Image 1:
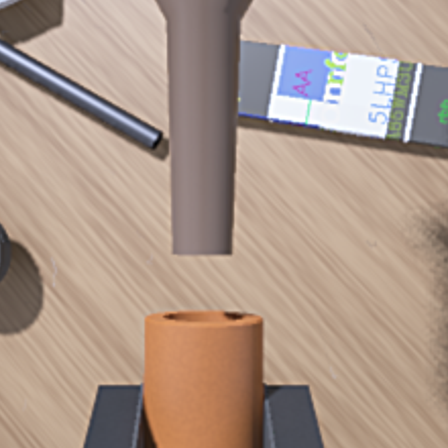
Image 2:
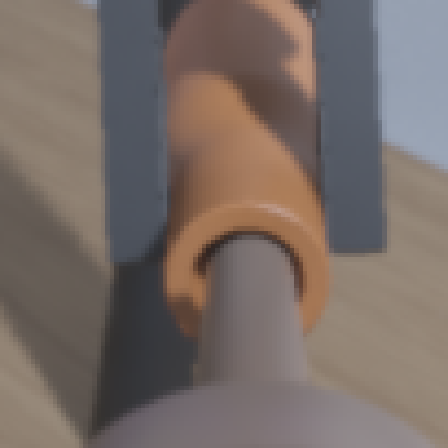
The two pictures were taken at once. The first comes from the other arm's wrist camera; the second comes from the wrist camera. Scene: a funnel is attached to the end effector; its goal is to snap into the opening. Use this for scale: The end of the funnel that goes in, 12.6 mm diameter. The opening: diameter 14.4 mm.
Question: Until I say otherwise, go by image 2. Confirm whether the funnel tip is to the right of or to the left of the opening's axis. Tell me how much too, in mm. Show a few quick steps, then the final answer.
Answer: Tip at (249, 277), opening at (247, 282)
Gap along the axis ≈ 10.9 mm
Pushed straight in, it lands at (248, 240)
Its miss has a component of 2.3 px to the right
Scale that way ≈ 8.1 px/mm
Offset = 2.3 / 8.1 = 0.3 mm
So: 0.3 mm right
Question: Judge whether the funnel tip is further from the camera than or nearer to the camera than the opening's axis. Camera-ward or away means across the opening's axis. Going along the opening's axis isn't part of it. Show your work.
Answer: Image 2: tip at (249, 277), opening at (247, 282)
Image 1: tip at (202, 254), opening at (204, 316)
Let g be the gap along the axis, d the offset away from image 2's camera, and s the offset to the right in image 2
s ≈ 0.3 mm
In image 2 it looks -0.5 mm out along the axis: 0.41 g + 0.91 d = -0.5
In image 1 it looks 10.2 mm out along the axis: 0.99 g + 0.11 d = 10.2
Solving: g = 10.9 mm, d = -5.5 mm
So: nearer
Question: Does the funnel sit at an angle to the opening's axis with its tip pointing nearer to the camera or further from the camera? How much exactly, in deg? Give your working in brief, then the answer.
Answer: If it were straight, the funnel would be seen about 24° from end-on
It's seen about 24° from end-on
Its rear end leans 24 - 24 = 0°
So: 0°
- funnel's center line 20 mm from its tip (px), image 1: (203, 134)
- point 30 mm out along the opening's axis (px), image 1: (205, 144)
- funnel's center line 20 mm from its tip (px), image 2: (251, 356)
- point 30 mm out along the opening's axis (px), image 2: (250, 399)
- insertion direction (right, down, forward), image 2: [-0.01, -0.29, 0.96]
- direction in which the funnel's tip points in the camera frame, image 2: [-0.01, -0.29, 0.96]
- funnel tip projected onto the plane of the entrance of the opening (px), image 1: (201, 320)
